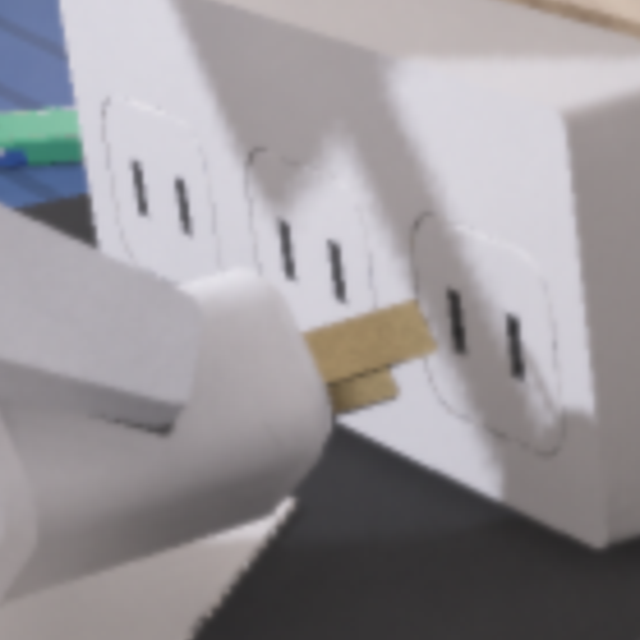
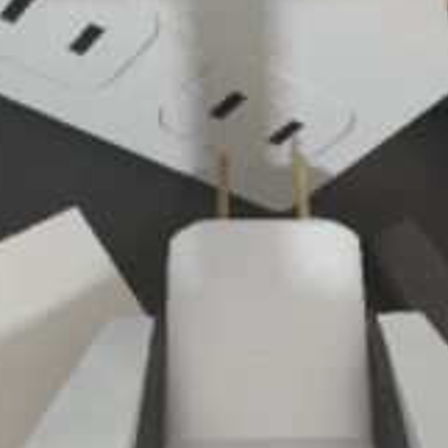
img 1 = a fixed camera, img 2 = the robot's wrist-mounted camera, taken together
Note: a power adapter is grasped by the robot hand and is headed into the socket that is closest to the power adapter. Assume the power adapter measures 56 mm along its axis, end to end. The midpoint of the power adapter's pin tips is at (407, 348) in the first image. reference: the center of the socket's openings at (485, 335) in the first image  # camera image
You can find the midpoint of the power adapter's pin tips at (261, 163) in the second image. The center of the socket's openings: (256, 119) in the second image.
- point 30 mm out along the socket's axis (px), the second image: (259, 269)
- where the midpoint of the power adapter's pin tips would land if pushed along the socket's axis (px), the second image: (260, 116)
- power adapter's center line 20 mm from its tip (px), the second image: (264, 266)
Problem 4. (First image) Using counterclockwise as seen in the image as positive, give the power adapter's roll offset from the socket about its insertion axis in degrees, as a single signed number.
37
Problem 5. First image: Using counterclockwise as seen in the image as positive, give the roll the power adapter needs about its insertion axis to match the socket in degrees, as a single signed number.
-37
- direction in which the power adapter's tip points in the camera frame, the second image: [-0.01, -0.77, 0.63]
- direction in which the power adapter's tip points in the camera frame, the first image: [0.86, -0.31, 0.40]
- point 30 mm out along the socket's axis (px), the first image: (252, 406)
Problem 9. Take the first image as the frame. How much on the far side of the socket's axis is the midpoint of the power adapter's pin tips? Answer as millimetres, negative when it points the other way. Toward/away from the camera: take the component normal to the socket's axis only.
-0.4
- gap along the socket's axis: 10.1 mm
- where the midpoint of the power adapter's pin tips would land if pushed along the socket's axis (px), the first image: (484, 325)
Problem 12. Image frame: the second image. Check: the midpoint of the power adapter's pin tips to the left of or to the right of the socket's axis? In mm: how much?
0.7 mm right
